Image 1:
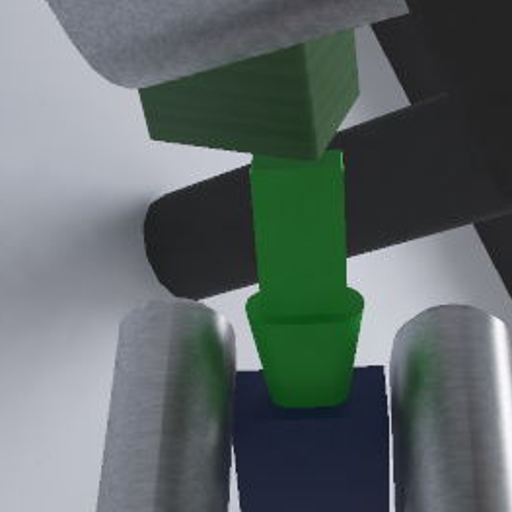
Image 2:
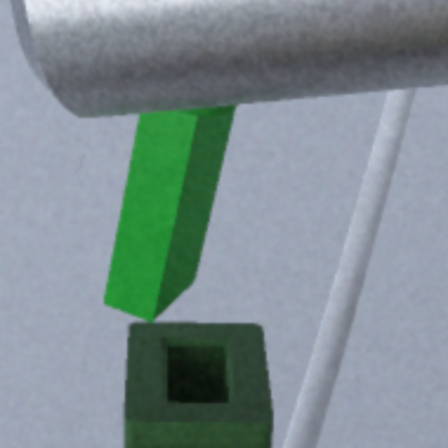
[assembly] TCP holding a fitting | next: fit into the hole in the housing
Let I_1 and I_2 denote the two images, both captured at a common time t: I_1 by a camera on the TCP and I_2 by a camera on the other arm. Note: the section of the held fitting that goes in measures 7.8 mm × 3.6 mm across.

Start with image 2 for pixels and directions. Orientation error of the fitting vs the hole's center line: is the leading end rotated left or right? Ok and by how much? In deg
11° left
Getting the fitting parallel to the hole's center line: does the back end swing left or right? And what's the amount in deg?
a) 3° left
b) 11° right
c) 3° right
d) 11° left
d
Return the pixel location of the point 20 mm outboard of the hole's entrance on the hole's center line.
(206, 89)
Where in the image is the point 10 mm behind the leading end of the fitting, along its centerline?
(180, 153)
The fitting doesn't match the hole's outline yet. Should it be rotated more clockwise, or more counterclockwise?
It should be rotated more counterclockwise.
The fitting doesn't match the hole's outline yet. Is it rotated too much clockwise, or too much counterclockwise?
It's rotated too much clockwise.
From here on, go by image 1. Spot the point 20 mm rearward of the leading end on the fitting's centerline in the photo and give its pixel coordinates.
(307, 355)
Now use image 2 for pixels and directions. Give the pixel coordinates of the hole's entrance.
(197, 369)
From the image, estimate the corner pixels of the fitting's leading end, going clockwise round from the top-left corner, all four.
(102, 305), (148, 266), (194, 283), (151, 324)
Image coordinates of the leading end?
(149, 294)
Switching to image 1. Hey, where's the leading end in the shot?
(296, 159)
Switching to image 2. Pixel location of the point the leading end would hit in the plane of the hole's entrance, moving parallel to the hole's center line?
(149, 377)
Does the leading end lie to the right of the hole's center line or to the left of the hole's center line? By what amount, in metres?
0.0034 m left
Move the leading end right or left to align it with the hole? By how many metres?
0.0034 m right
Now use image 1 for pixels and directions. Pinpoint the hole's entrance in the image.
(255, 114)
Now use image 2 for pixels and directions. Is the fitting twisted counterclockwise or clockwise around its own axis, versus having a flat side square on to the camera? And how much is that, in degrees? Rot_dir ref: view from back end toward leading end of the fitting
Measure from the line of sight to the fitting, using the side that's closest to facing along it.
18° clockwise
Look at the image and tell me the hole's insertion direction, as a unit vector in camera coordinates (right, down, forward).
[-0.02, 0.82, 0.57]
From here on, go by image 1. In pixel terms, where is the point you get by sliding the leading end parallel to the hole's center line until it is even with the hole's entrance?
(287, 93)
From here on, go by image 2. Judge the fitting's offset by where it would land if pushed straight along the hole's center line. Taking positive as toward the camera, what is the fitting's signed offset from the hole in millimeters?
+1.3 mm
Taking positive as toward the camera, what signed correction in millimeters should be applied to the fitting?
-1.3 mm
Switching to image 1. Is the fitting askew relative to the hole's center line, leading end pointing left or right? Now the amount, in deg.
5° right
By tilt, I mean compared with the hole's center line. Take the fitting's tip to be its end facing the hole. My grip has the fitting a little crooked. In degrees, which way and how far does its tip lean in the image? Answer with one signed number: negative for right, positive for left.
-5°
